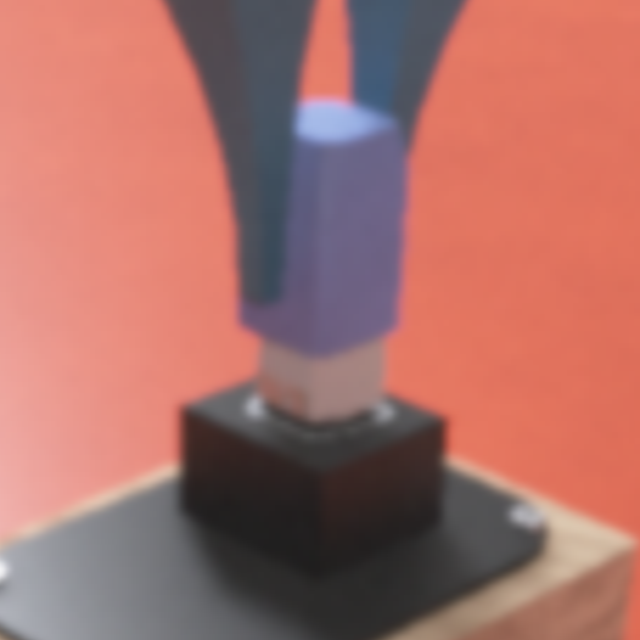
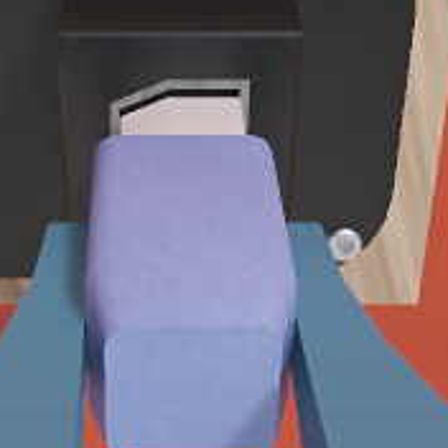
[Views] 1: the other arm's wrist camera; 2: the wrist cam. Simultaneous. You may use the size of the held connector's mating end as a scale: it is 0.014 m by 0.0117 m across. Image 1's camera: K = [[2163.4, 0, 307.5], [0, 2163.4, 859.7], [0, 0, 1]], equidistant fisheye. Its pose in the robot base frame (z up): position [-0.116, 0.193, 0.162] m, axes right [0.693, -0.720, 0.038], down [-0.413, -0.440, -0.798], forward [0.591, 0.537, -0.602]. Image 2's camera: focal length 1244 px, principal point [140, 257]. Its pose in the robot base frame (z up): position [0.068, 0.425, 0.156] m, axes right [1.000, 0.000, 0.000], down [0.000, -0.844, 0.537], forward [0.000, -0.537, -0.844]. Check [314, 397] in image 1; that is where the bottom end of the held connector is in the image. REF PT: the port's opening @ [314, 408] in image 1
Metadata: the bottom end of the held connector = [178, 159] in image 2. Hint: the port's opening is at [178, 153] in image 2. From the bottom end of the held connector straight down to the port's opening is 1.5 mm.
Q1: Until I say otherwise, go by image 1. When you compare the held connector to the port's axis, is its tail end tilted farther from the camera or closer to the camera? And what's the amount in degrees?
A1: 0°
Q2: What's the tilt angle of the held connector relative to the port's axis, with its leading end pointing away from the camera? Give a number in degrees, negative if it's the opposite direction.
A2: 0
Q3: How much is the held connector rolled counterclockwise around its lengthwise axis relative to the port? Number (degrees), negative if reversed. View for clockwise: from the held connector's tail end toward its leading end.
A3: 0
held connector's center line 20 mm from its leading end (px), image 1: [321, 254]
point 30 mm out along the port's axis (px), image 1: [323, 190]
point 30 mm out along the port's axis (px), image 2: [188, 323]
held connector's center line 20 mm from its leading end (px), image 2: [184, 267]
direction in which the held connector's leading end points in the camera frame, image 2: [0.00, -0.54, 0.84]
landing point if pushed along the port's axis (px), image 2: [178, 152]
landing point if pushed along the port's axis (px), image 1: [313, 407]
